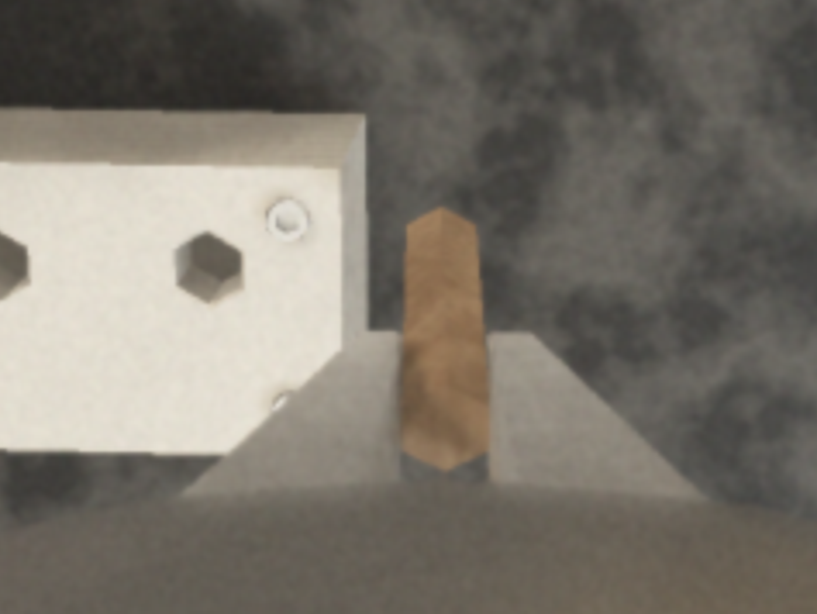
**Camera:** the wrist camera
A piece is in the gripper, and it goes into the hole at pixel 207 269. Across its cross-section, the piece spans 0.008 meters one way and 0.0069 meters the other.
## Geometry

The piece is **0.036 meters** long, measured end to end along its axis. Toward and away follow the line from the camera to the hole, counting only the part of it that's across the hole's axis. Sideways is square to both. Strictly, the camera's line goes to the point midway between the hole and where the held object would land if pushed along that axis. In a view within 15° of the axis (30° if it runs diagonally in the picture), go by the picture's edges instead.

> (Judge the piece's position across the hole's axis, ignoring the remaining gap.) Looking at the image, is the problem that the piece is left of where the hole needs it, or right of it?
It's right of it.

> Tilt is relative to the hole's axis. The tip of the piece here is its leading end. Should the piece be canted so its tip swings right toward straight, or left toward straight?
Right

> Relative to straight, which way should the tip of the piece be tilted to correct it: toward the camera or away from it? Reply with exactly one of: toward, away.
away

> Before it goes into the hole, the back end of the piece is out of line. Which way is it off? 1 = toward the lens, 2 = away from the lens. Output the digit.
2

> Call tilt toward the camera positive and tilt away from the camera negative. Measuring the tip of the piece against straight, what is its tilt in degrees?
+7°

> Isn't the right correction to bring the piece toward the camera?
No

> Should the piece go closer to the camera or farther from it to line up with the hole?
Farther

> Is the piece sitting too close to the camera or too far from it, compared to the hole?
Too close
